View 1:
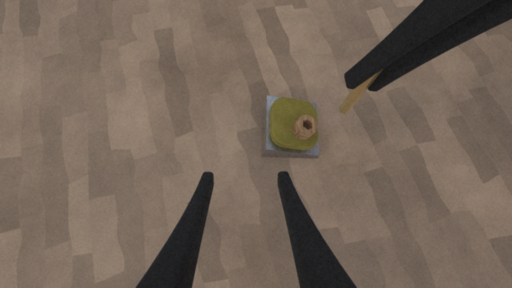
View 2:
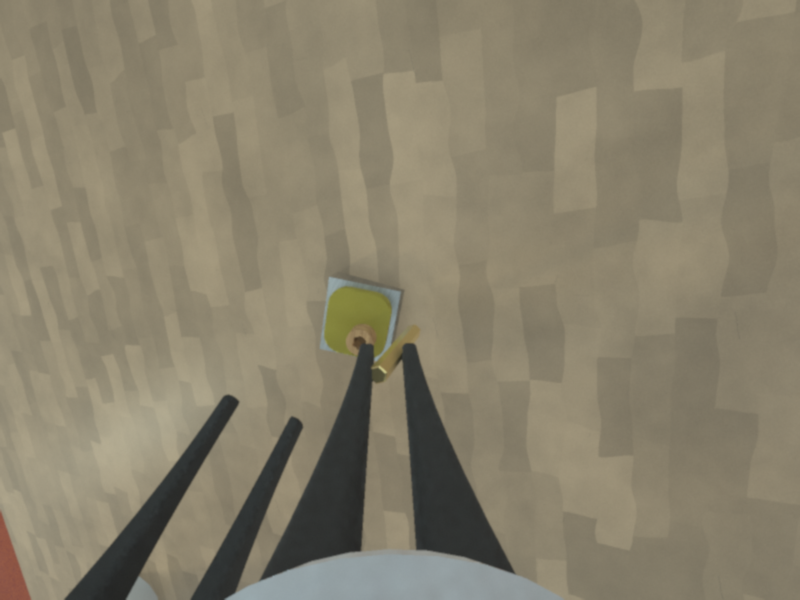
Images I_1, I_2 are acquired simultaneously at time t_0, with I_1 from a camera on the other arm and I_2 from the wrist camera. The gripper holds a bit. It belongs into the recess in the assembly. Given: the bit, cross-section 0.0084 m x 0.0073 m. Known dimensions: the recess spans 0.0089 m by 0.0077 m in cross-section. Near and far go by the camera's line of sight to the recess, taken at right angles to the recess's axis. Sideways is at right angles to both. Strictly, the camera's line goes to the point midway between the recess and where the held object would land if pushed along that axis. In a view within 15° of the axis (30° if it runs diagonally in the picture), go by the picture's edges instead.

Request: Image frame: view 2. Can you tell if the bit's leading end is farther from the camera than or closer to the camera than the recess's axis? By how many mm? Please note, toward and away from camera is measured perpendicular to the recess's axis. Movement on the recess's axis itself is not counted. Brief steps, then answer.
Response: View 2: tip at (413, 330), recess at (359, 343)
View 1: tip at (343, 110), recess at (307, 124)
Let g be the gap along the axis, d the offset away from view 2's camera, and s the offset to the right in view 2
s ≈ 26.4 mm
In view 2 it looks -21.2 mm out along the axis: 0.42 g + 0.9 d - 0.12 s = -21.2
In view 1 it looks 27.7 mm out along the axis: 0.58 g - 0.71 d + 0.41 s = 27.7
Solving: g = 2.9 mm, d = -21.4 mm
=> 21.4 mm closer
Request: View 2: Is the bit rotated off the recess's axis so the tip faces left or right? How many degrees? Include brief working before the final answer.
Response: Tip at (413, 330)
50 mm back along its center line: (388, 362)
If it were straight, that would be at (405, 368)
The difference has a component of 18.2 px left
At about 2.24 px/mm, that's 18.2 / 2.24 = 8.1 mm
Its rear end leans asin(8.1 / 50) = 9° that way, so its tip points right
=> 9 degrees right
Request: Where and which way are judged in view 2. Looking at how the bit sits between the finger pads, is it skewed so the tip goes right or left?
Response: right
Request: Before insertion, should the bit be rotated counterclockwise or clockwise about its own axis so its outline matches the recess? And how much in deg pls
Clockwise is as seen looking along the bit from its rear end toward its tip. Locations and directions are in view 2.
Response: 1 degree clockwise
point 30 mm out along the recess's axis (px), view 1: (326, 106)
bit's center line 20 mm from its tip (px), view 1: (353, 97)
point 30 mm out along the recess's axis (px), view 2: (347, 364)
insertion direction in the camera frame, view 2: [0.11, -0.27, 0.96]
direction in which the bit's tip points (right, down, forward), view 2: [0.26, -0.22, 0.94]
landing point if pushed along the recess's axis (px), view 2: (414, 329)
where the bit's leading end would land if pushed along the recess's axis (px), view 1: (341, 111)
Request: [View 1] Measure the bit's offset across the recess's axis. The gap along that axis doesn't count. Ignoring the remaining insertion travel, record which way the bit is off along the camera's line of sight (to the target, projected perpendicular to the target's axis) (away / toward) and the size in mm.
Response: Away, 32.2 mm
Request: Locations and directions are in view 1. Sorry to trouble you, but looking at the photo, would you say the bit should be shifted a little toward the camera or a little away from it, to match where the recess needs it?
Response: toward
